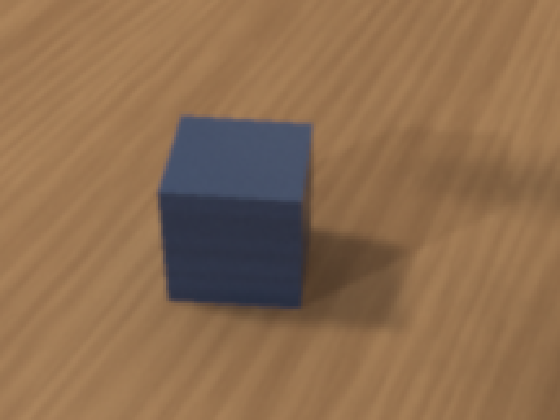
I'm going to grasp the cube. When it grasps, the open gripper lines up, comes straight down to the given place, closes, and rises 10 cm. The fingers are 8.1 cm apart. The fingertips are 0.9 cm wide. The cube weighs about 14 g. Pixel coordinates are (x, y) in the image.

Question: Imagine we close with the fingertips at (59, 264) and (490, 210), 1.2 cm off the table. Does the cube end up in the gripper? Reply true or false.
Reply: true
